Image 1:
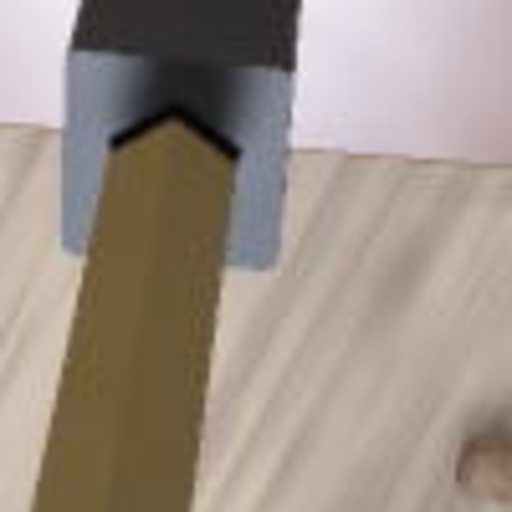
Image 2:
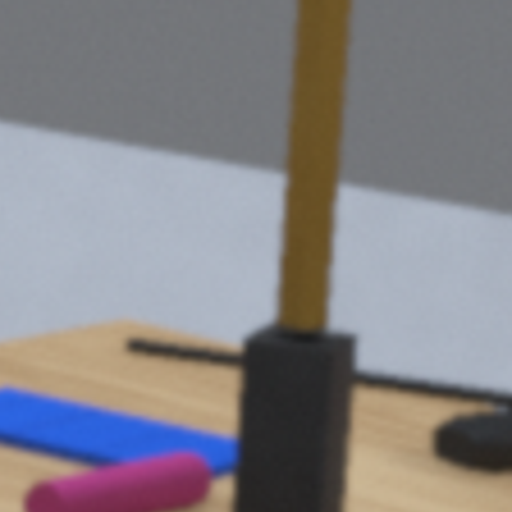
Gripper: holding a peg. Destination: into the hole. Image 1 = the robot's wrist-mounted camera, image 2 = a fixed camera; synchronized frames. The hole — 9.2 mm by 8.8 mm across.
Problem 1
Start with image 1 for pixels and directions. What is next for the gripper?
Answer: It's lined up and straight, so push it straight in.
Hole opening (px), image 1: (174, 164)
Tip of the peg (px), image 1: (172, 178)
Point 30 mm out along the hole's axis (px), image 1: (136, 407)
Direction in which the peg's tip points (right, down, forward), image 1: [-0.02, -0.56, 0.83]
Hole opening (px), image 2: (300, 336)
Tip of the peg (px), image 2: (301, 324)
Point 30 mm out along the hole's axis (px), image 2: (313, 154)
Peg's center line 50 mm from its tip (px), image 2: (323, 17)
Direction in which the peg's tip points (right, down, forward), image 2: [-0.06, 0.96, 0.25]
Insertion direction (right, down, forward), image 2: [-0.06, 0.96, 0.26]
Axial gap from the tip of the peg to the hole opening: 0.002 m
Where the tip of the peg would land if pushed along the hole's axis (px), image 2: (300, 336)
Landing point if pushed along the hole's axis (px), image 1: (174, 164)
